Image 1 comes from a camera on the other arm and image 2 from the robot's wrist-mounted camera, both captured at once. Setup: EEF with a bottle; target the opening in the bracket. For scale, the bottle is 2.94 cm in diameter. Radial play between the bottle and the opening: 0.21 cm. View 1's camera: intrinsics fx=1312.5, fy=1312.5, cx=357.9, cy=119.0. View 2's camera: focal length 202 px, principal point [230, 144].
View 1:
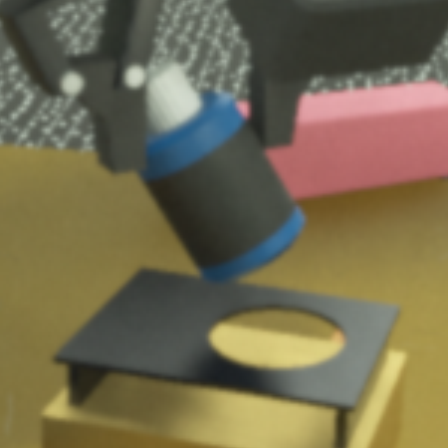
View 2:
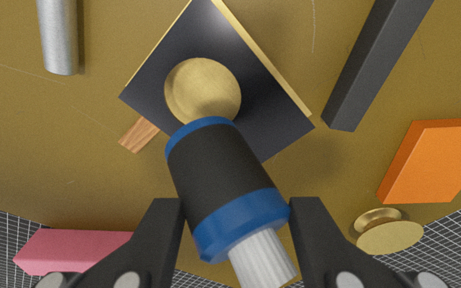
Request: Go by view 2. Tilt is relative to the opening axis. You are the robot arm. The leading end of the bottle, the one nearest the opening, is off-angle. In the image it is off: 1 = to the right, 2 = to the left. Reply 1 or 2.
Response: 2

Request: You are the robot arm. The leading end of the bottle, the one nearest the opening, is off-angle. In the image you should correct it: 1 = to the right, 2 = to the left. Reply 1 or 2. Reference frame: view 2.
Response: 1

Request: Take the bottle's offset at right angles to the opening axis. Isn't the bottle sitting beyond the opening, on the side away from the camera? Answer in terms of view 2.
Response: Yes

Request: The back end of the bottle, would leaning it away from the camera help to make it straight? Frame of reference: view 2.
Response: No

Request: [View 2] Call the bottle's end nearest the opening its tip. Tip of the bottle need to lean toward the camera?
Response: No

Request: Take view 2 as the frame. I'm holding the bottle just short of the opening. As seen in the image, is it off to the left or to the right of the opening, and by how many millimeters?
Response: To the right, 4.0 mm
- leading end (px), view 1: [256, 252]
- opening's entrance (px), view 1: [277, 334]
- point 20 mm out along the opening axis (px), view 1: [280, 260]
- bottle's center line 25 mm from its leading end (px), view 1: [206, 169]
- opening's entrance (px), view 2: [202, 98]
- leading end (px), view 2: [201, 141]
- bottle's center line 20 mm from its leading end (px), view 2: [222, 183]
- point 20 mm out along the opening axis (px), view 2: [195, 120]
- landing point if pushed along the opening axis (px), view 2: [206, 119]
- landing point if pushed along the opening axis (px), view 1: [254, 318]
